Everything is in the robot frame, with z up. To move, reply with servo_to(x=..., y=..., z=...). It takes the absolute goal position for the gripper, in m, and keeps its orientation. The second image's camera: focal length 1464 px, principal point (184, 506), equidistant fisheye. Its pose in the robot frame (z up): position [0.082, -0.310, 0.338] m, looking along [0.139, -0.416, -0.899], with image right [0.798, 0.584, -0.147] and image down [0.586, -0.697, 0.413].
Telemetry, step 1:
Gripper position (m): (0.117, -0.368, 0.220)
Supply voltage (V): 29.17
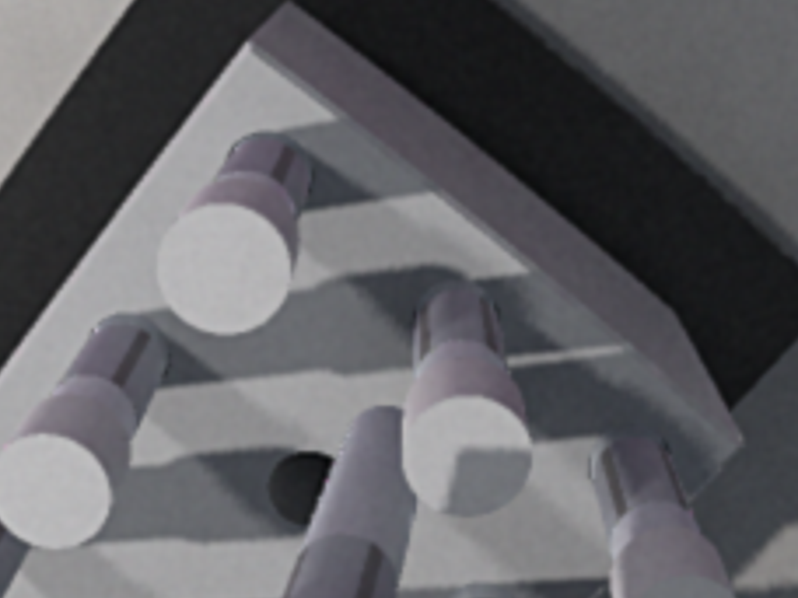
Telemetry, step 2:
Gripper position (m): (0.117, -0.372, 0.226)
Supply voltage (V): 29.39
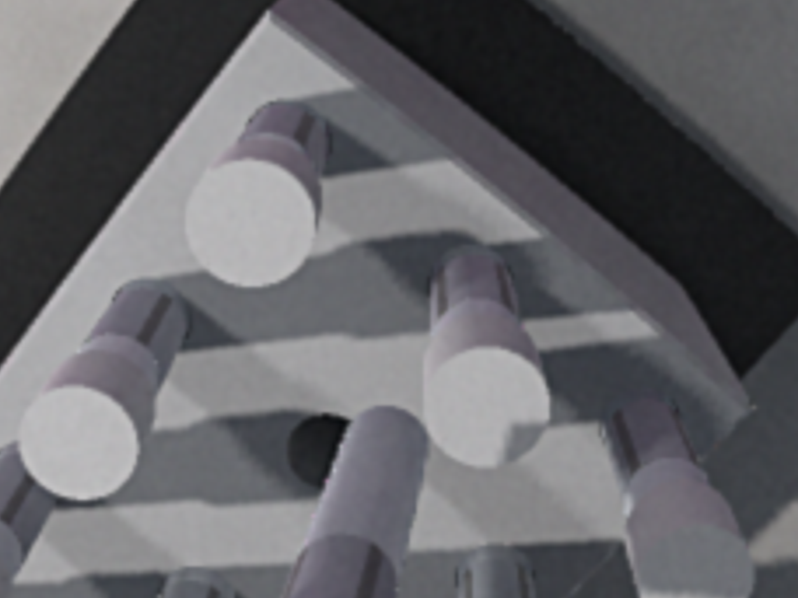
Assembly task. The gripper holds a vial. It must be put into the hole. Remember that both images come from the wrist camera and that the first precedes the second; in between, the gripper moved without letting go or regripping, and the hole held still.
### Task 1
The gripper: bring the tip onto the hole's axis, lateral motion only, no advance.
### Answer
servo_to(x=0.115, y=-0.383, z=0.226)
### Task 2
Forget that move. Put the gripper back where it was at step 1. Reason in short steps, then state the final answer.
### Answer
Now at (0.117, -0.372, 0.226)
Move by (0.000, 0.004, -0.006)
x: 0.117 + 0.000 = 0.117
y: -0.372 + 0.004 = -0.368
z: 0.226 - 0.006 = 0.220
So: servo_to(x=0.117, y=-0.368, z=0.220)
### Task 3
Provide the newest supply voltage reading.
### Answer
29.39 V
